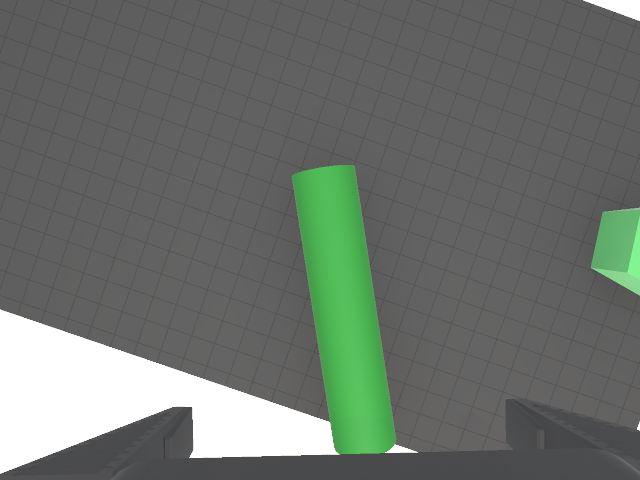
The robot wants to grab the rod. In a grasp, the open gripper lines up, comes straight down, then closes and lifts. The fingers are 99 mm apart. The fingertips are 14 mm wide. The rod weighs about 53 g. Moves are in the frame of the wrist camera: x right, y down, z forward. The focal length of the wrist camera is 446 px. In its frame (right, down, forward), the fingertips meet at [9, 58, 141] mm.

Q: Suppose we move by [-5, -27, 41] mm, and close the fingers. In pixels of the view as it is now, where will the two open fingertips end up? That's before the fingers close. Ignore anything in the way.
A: [210, 319] and [452, 314]

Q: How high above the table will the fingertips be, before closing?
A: 13 mm

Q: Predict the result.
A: It's held firmly, and lifts cleanly.

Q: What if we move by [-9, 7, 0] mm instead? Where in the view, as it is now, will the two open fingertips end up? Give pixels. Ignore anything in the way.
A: [164, 449] and [476, 441]

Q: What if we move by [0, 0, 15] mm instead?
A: [205, 409] and [487, 403]

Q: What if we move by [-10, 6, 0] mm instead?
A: [160, 448] and [472, 440]

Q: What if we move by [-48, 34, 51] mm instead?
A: [116, 457] and [346, 451]

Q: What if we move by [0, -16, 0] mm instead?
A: [193, 377] and [505, 370]

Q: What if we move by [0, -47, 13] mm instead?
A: [203, 275] and [489, 269]

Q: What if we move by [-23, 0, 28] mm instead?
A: [154, 397] and [415, 390]

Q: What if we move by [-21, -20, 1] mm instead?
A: [126, 364] and [437, 357]
